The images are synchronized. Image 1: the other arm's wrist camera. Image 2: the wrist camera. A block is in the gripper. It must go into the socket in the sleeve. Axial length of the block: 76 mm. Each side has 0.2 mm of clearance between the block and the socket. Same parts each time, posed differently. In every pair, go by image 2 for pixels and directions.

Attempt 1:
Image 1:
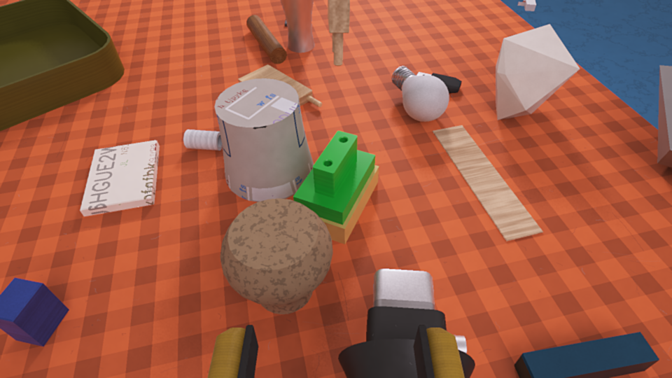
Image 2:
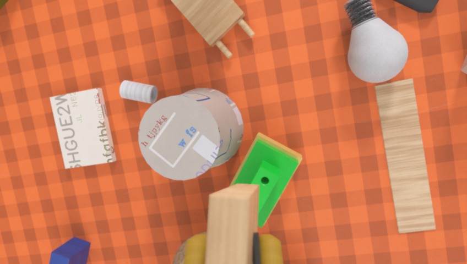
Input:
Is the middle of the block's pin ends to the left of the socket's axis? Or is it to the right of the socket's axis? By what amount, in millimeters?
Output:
0.2 mm right
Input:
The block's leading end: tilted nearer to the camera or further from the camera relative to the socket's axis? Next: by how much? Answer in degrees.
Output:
14.0° further
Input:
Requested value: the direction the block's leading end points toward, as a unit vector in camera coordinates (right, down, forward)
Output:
[0.12, 0.12, 0.99]

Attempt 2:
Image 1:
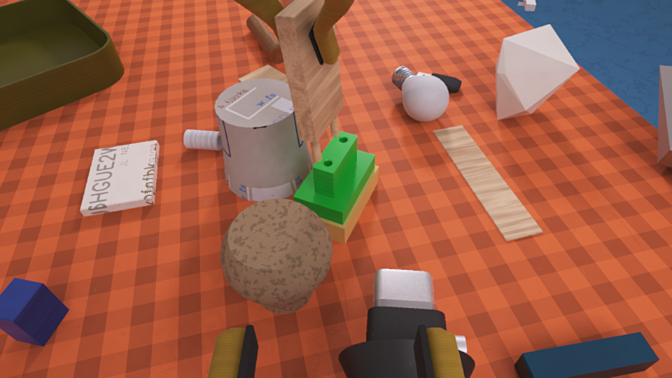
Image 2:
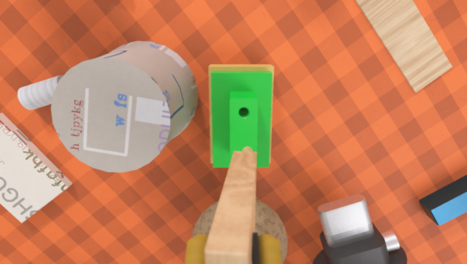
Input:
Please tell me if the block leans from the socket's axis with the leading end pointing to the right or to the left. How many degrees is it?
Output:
5.7° right
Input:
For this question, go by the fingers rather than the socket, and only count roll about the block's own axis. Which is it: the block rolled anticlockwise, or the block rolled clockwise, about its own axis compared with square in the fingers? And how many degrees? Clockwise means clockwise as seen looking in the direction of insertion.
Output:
0.0°
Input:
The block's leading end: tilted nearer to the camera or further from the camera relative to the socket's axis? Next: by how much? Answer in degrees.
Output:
1.2° further
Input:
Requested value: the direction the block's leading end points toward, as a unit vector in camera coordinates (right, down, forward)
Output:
[0.10, -0.28, 0.95]

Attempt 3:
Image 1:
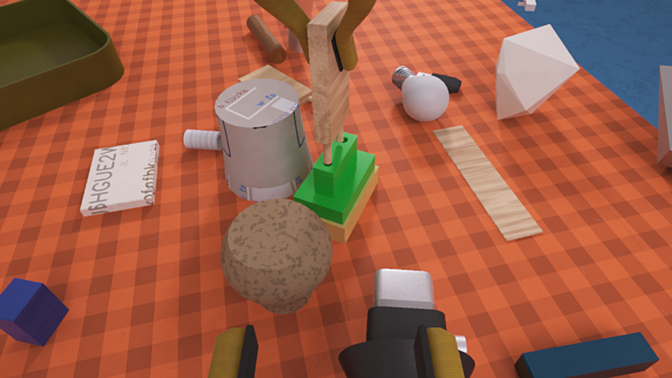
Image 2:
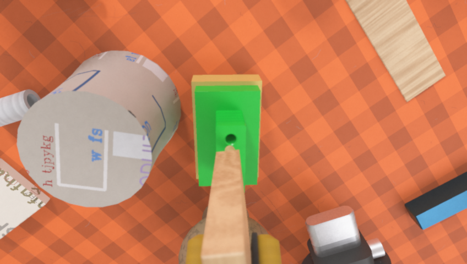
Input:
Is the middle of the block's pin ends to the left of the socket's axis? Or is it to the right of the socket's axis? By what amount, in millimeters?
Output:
0.4 mm right
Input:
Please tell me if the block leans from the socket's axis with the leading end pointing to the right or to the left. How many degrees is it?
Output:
2.5° right
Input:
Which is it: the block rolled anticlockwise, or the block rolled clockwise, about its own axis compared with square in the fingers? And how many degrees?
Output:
6.8° anticlockwise
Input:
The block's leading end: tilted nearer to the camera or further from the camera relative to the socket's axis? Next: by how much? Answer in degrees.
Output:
6.2° further
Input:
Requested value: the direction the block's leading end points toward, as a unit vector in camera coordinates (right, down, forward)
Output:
[0.00, -0.29, 0.96]

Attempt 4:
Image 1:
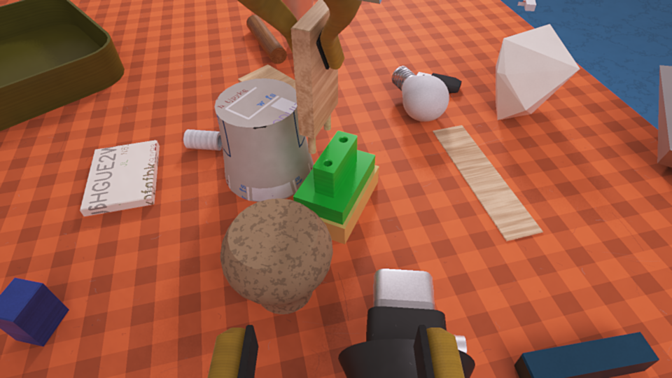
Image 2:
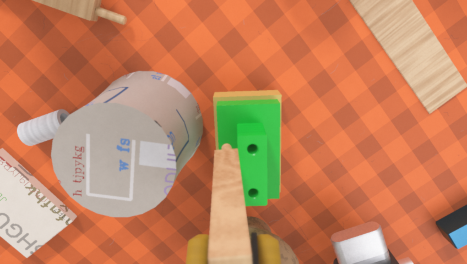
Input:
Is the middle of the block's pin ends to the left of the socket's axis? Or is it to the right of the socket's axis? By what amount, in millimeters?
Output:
10.9 mm left
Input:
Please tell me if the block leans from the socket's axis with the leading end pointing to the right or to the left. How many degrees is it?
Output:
1.9° left
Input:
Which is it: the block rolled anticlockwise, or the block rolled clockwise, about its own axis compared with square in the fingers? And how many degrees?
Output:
3.9° anticlockwise
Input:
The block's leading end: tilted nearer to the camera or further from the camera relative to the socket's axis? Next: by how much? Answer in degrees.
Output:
0.8° nearer
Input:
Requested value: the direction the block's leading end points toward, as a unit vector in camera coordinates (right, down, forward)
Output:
[-0.03, -0.31, 0.95]

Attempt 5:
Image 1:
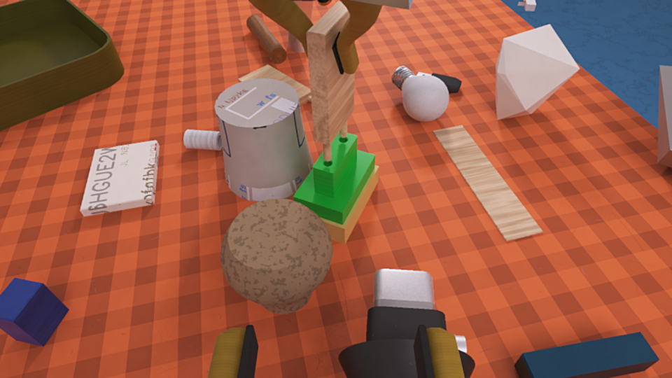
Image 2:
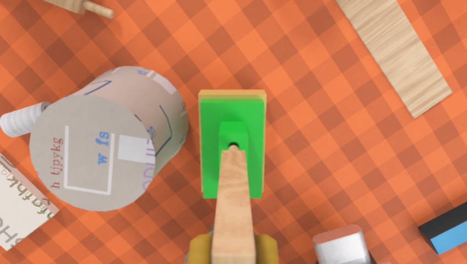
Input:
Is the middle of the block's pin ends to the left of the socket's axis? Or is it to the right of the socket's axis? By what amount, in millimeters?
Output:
0.0 mm
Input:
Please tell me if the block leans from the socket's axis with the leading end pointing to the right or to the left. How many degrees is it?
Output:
0.0°
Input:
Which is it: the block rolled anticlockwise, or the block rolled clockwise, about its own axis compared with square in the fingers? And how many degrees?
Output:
0.0°
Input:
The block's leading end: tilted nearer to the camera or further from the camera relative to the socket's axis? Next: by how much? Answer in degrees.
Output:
0.0°
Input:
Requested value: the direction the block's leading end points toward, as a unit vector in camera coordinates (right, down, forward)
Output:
[0.00, -0.29, 0.96]
